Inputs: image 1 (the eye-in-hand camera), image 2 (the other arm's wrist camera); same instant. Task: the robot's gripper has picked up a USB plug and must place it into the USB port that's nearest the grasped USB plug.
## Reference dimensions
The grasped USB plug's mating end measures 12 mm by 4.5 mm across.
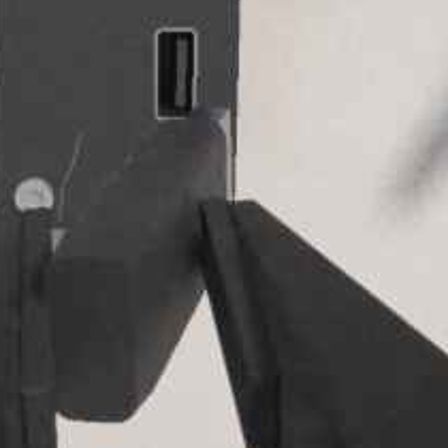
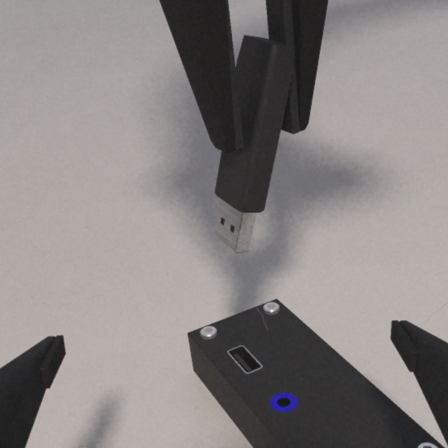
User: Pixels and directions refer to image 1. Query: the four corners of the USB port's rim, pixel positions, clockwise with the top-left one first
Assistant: (158, 31), (194, 31), (192, 116), (157, 117)
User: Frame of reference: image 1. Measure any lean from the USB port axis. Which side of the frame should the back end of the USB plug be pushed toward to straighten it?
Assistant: Right
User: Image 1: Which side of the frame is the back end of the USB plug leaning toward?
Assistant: Left
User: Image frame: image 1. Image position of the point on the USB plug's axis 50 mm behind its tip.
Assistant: (100, 326)
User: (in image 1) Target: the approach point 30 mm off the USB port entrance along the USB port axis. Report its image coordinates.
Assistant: (196, 132)
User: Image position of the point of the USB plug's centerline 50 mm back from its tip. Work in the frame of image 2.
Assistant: (266, 54)
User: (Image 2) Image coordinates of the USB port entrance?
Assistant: (244, 359)
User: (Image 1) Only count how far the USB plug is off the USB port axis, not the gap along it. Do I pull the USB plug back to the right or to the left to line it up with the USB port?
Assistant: left
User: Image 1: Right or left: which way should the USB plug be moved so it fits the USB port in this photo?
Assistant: left
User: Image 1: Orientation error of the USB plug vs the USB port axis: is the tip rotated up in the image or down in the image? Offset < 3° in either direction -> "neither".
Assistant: neither
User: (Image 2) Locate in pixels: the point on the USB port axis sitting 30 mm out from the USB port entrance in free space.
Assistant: (235, 278)
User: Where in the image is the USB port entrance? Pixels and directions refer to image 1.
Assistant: (175, 74)
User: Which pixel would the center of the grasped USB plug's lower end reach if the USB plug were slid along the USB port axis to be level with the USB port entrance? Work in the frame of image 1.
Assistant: (180, 71)
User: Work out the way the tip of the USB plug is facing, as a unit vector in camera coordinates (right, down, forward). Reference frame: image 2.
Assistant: [-0.18, 0.89, 0.43]
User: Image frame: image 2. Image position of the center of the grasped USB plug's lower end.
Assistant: (230, 243)
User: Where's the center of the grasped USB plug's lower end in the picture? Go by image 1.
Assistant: (212, 157)
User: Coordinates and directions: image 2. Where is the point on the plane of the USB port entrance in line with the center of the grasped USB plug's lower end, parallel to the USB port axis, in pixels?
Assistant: (243, 360)
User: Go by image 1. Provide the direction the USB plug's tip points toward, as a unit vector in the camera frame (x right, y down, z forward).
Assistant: [0.17, -0.29, 0.94]
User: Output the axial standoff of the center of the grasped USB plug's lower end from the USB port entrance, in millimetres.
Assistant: 41.8 mm
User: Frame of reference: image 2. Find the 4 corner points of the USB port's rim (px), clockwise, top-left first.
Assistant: (227, 351), (242, 345), (261, 367), (247, 373)
